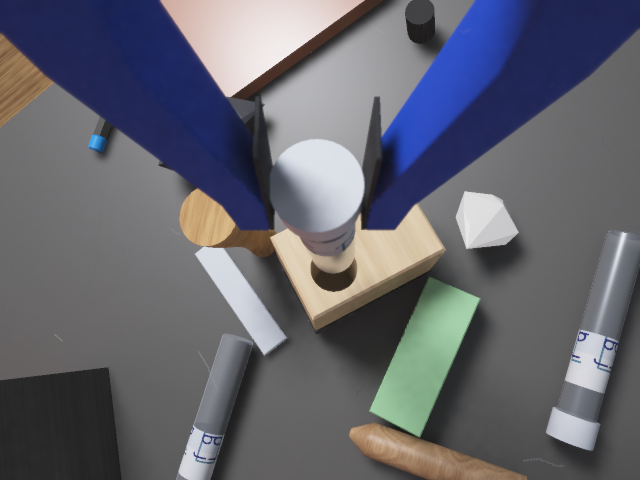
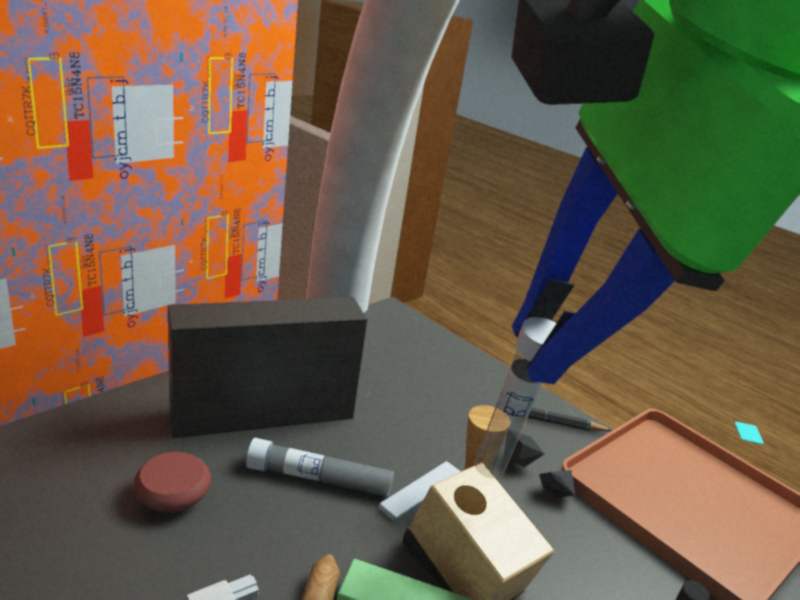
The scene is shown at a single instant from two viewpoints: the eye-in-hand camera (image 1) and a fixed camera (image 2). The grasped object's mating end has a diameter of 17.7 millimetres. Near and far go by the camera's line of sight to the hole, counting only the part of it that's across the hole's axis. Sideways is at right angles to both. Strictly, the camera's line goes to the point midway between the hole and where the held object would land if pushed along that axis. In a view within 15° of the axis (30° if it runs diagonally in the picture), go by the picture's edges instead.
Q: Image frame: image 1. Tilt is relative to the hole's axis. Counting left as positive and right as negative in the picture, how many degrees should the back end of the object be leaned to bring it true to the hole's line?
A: -2.2°

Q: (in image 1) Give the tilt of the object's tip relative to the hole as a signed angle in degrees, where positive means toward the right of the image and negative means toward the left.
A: +2.2°

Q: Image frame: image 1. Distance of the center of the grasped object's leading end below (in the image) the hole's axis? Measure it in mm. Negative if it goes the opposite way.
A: -0.1

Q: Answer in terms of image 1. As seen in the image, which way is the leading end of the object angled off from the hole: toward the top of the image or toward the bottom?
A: top

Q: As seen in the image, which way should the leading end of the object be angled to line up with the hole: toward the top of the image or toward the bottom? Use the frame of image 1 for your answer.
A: bottom

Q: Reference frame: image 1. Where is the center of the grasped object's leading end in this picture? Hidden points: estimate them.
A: (333, 251)

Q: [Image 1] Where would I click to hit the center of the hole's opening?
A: (333, 268)

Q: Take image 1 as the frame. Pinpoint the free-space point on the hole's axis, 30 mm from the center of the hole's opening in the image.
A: (334, 253)

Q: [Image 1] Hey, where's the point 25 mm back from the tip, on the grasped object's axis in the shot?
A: (330, 241)

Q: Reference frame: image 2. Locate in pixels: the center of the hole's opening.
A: (470, 499)

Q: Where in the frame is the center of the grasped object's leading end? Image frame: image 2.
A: (489, 467)

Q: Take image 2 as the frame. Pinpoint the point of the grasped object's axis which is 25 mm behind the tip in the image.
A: (500, 438)

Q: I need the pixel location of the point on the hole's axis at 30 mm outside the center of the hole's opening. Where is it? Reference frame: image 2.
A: (487, 469)

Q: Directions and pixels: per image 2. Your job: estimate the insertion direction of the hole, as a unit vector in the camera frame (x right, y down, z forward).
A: [-0.27, 0.75, 0.61]

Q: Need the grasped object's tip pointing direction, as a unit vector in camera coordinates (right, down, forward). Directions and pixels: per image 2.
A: [-0.17, 0.78, 0.60]

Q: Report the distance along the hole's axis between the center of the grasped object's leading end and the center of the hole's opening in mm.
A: 31.9 mm

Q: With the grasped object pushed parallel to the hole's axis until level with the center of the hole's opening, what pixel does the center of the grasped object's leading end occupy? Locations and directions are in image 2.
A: (470, 499)

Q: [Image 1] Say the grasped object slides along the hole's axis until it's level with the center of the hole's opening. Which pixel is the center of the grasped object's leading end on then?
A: (333, 268)
